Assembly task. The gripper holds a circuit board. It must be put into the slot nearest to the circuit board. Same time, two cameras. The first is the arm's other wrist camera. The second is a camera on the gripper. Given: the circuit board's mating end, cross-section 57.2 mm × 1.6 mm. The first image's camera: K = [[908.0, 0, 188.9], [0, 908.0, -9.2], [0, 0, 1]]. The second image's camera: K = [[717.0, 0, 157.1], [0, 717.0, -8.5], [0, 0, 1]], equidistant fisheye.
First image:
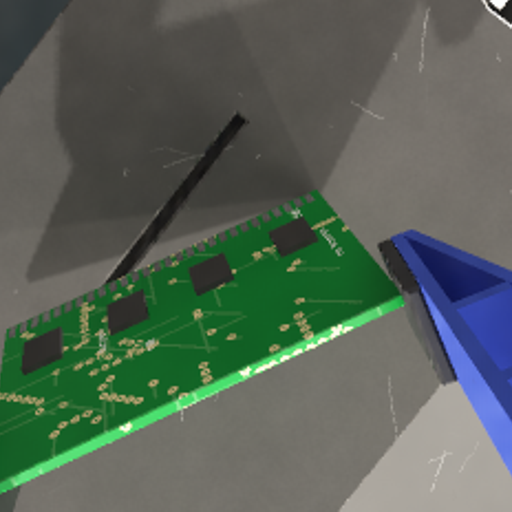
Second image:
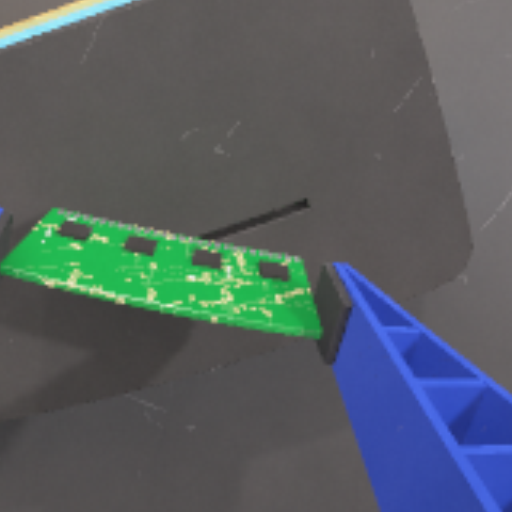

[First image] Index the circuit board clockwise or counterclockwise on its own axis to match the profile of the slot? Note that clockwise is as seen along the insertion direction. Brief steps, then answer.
Across its leading end, its midline runs from (13, 330) to (313, 195)
Matched to the slot, that would run from (67, 391) to (264, 131)
So it's rolled about 30° clockwise
So: Counterclockwise
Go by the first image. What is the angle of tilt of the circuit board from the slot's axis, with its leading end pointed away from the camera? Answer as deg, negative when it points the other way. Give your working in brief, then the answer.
Leading end at (165, 261)
30 mm back along its center line: (188, 350)
If it were straight, that would be at (158, 342)
The difference has a component of 4.9 px away from the camera
At about 7.08 px/mm, that's 4.9 / 7.08 = 0.7 mm
Its rear end leans asin(0.7 / 30) = 1° that way, so its leading end points towards the camera
So: -1
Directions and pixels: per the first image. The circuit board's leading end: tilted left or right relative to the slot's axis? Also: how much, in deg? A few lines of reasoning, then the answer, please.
Leading end at (165, 261)
30 mm back along its center line: (188, 350)
If it were straight, that would be at (158, 342)
The difference has a component of 30.9 px right
At about 7.29 px/mm, that's 30.9 / 7.29 = 4.2 mm
Its rear end leans asin(4.2 / 30) = 8° that way, so its leading end points left
So: 8 deg left
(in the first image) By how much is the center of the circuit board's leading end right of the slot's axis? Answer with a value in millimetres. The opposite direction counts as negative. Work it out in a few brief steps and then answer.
Leading end at (165, 261), slot at (140, 248)
Gap along the axis ≈ 3.3 mm
Pushed straight in, it lands at (166, 254)
Its miss has a component of 26.7 px right
Scale that way ≈ 5.76 px/mm
Offset = 26.7 / 5.76 = 4.6 mm
So: 4.6
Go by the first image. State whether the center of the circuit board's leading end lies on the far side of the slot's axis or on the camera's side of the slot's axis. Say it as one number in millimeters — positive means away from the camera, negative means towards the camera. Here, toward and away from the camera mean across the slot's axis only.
0.6
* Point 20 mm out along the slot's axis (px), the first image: (131, 294)
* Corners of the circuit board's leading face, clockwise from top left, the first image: (11, 326), (311, 190), (315, 199), (15, 334)
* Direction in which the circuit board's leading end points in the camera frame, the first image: [-0.13, -0.11, 0.99]
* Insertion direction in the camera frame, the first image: [0.01, -0.07, 1.00]
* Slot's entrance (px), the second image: (189, 245)
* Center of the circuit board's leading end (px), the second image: (176, 237)
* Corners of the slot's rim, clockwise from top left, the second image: (73, 276), (305, 200), (307, 208), (76, 283)
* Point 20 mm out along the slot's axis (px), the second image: (192, 284)
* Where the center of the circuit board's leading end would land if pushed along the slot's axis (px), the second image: (175, 231)
